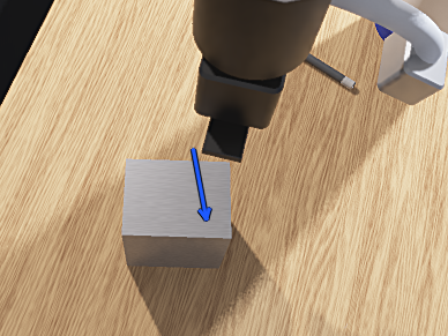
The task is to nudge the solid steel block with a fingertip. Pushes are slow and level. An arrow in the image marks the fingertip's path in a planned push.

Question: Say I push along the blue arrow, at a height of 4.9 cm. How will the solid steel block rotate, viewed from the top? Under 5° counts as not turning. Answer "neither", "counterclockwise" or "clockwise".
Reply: clockwise

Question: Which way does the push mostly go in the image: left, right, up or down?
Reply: down
